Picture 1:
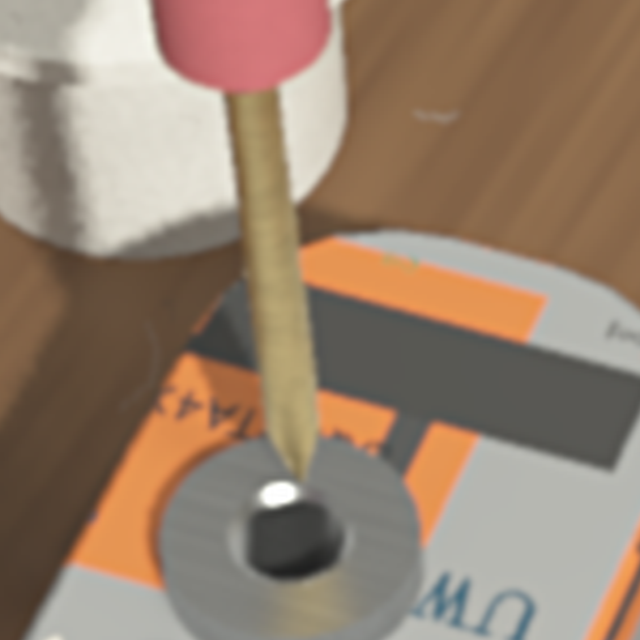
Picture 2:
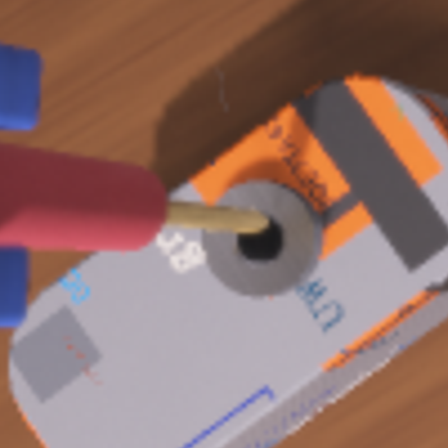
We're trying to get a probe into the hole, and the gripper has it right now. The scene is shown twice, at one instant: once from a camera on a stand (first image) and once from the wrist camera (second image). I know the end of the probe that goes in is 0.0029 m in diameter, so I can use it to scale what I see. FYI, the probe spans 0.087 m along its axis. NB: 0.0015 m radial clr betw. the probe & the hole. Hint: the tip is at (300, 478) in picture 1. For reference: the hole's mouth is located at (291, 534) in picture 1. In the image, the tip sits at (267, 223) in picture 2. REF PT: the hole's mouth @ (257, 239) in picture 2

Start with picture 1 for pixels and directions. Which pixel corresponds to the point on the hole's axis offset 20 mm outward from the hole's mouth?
(266, 285)
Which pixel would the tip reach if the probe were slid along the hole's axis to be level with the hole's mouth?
(301, 496)
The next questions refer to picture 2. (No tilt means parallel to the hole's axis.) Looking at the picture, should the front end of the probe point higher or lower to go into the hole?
higher
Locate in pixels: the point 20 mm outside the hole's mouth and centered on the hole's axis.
(179, 239)
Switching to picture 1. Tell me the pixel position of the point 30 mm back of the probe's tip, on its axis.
(248, 75)
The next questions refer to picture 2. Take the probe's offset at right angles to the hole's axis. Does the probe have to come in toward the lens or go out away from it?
out
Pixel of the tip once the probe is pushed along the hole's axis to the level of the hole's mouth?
(273, 223)
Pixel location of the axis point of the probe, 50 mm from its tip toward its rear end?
(25, 196)
